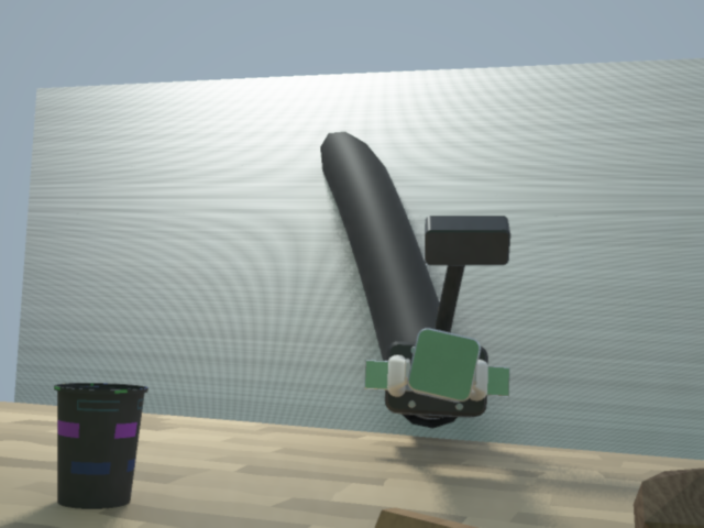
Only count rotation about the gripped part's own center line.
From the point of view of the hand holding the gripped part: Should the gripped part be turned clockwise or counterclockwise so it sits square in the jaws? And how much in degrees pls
10 degrees clockwise
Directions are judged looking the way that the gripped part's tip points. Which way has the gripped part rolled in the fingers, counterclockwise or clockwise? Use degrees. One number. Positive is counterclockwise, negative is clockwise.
10
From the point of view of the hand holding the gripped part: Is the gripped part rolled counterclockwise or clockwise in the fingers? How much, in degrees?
10 degrees counterclockwise
